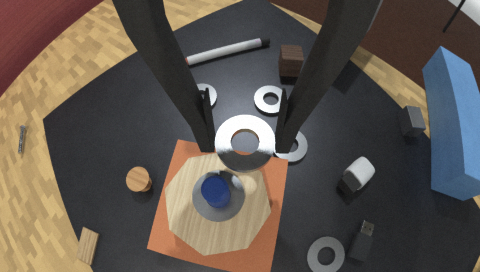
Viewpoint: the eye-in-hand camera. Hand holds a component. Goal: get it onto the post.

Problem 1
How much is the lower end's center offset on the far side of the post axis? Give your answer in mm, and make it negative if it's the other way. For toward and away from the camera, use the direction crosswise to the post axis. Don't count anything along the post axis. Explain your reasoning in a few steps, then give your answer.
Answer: Lower end at (245, 144), post at (214, 188)
Gap along the axis ≈ 3.4 mm
Pushed straight on, it lands at (244, 146)
Its miss has a component of 36.4 px farther from the camera
Scale that way ≈ 1.65 px/mm
Offset = 36.4 / 1.65 = 22.1 mm
Answer: 22.1
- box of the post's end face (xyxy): [203, 177, 224, 198]
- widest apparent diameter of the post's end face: 21 px
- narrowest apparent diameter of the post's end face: 21 px
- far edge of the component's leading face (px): (240, 119)
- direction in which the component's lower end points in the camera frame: [0.02, 0.42, 0.91]
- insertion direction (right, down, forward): [0.01, 0.43, 0.90]
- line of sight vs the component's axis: 23°
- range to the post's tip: 13.1 cm
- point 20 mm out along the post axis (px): (209, 178)
